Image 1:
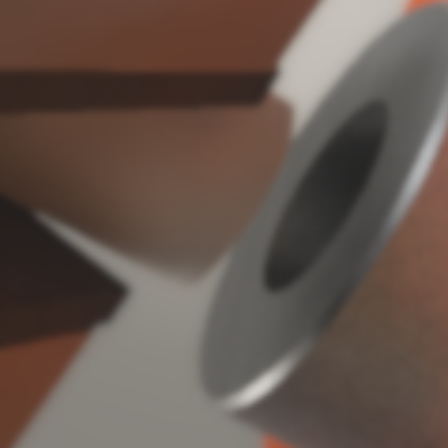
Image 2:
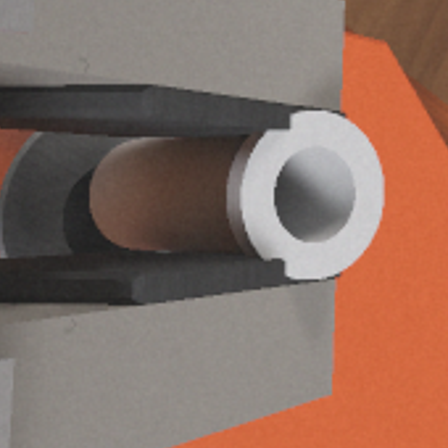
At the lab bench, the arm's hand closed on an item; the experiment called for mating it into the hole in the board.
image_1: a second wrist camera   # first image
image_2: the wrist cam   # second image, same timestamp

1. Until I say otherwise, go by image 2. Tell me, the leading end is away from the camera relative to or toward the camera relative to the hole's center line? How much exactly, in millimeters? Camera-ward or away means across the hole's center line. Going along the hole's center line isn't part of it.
Away, 0.2 mm
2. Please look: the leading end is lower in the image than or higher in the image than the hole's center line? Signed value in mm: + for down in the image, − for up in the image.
-2.1
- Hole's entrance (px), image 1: (325, 194)
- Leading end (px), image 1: (235, 194)
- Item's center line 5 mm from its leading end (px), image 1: (142, 143)
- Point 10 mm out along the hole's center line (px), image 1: (142, 92)
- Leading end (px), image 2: (142, 194)
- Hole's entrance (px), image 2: (117, 217)
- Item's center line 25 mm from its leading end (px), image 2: (306, 194)
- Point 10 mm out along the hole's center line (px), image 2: (176, 218)
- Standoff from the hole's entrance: 3.6 mm
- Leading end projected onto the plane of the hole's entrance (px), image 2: (121, 193)
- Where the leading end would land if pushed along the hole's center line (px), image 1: (299, 229)
